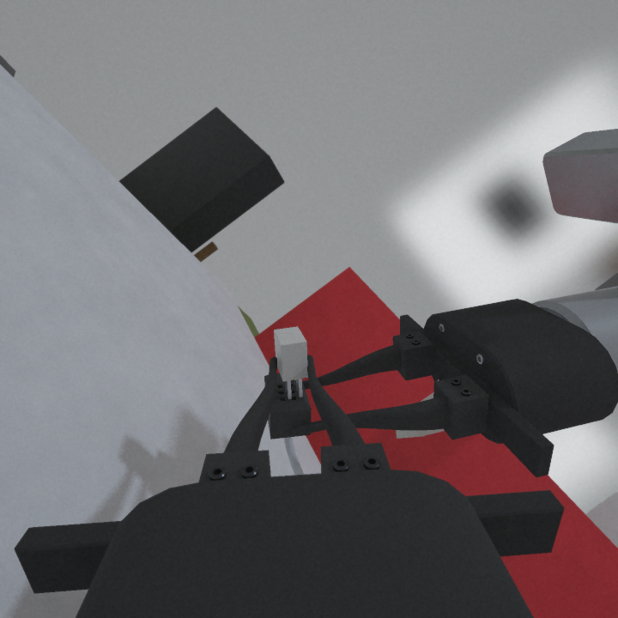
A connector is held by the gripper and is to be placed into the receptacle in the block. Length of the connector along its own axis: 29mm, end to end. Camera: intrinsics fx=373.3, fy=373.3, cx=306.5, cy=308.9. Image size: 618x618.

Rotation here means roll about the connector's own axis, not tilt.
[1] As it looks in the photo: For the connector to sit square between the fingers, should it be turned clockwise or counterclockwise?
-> clockwise
